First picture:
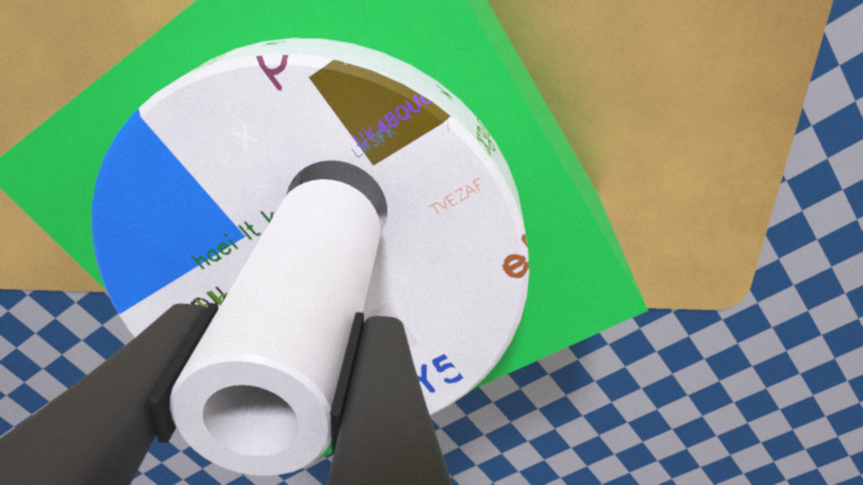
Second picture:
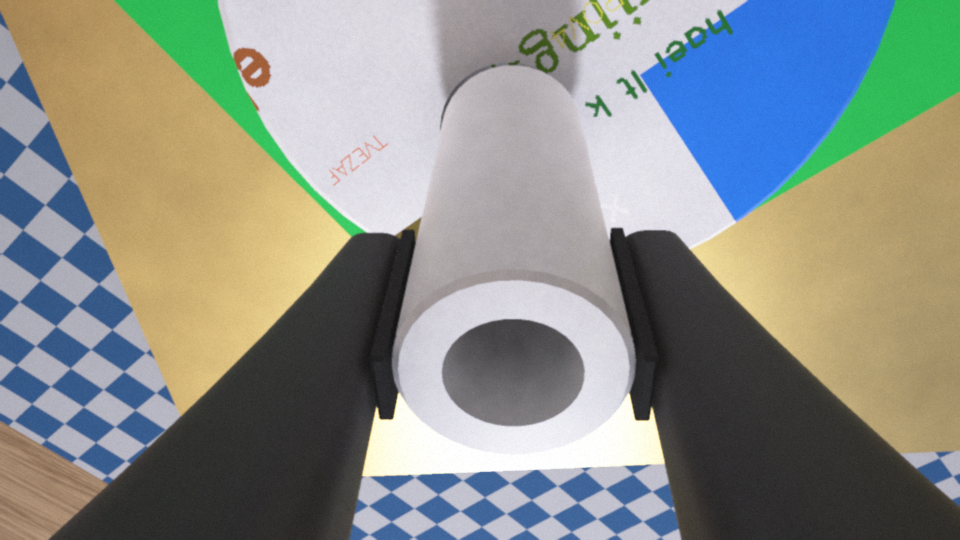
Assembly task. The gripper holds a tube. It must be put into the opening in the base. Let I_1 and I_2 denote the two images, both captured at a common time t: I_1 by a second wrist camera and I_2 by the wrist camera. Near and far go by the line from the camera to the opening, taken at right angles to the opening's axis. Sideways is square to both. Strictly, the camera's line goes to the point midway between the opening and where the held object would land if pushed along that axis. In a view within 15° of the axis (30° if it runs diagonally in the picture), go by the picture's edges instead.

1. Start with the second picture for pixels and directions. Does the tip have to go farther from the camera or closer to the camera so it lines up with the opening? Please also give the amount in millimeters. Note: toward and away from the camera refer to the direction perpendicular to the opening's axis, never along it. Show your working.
The second picture: tip at (511, 134), opening at (507, 130)
The first picture: tip at (328, 227), opening at (336, 208)
Let g be the gap along the axis, d the offset away from the second picture's camera, and s the offset to the right in the second picture
s ≈ 0.6 mm
In the second picture it looks 0.8 mm out along the axis: 0.37 g + 0.93 d - 0.01 s = 0.8
In the first picture it looks 4.7 mm out along the axis: 0.47 g - 0.8 d + 0.37 s = 4.7
Solving: g = 6.6 mm, d = -1.7 mm
Final answer: 1.7 mm farther

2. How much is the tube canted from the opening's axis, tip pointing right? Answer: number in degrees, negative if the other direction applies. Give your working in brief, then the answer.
Tip at (511, 134)
50 mm back along its center line: (512, 310)
If it were straight, that would be at (520, 310)
The difference has a component of 8.0 px left
At about 9.17 px/mm, that's 8.0 / 9.17 = 0.9 mm
Its back end leans asin(0.9 / 50) = 1° that way, so its tip points right
Final answer: +1

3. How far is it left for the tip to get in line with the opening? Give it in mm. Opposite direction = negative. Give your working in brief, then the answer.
Tip at (511, 134), opening at (507, 130)
Gap along the axis ≈ 6.5 mm
Pushed straight in, it lands at (510, 120)
Its miss has a component of 3.4 px right
Scale that way ≈ 5.62 px/mm
Offset = 3.4 / 5.62 = 0.6 mm
Final answer: +0.6

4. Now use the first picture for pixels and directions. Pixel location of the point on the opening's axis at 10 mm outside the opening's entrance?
(327, 227)

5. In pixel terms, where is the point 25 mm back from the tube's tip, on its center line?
(305, 286)

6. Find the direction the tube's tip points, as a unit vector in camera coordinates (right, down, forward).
[0.04, -0.48, 0.88]

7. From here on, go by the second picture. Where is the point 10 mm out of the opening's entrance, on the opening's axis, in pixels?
(508, 153)

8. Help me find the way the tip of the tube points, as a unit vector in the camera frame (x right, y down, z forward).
[0.04, -0.55, 0.84]

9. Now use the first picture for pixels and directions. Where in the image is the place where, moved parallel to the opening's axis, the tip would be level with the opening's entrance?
(334, 214)

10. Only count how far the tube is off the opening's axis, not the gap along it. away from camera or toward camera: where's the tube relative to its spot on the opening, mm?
away from camera, 1.8 mm

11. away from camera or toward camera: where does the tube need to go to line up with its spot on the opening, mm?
toward camera, 1.8 mm
